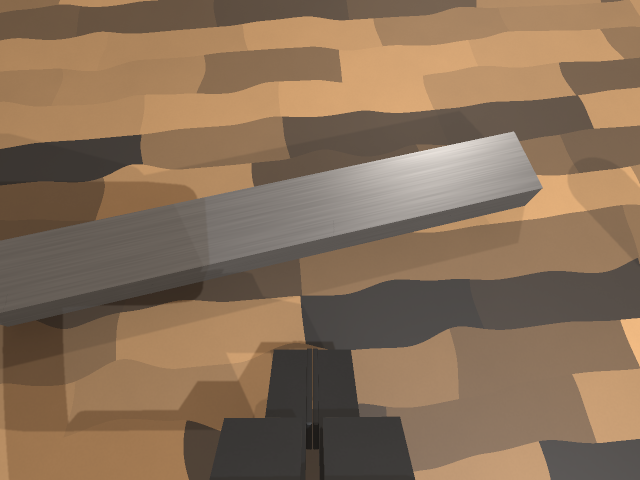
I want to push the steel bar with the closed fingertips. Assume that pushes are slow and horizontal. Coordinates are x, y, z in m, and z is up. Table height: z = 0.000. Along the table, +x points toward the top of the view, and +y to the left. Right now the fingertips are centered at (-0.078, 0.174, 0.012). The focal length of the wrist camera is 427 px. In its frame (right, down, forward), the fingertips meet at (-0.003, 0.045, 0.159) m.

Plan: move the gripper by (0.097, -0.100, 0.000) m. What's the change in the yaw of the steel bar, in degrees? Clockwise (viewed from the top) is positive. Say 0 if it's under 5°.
-11

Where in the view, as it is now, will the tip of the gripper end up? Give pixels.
(529, 142)

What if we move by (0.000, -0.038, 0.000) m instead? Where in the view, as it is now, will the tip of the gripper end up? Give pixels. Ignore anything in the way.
(414, 359)

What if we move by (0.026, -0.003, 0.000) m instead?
(319, 290)

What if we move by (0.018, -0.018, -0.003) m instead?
(359, 313)

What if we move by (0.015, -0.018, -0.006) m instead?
(357, 323)

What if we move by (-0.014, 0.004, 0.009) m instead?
(299, 399)

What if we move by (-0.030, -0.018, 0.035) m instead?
(378, 460)
